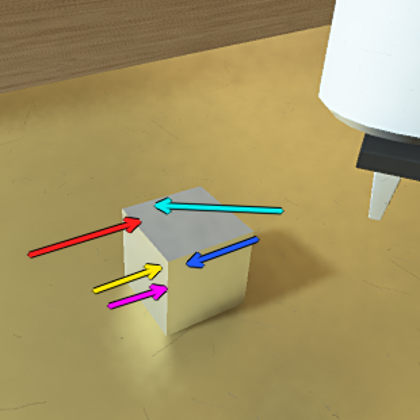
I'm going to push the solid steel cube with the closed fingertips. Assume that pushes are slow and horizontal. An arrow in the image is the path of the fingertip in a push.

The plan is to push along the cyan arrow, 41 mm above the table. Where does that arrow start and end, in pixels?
From [280, 210] to [157, 205]

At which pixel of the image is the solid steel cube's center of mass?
[184, 257]

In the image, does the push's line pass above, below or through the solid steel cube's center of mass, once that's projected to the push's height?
Above it

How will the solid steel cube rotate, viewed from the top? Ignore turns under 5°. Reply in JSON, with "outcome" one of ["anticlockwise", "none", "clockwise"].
{"outcome": "anticlockwise"}
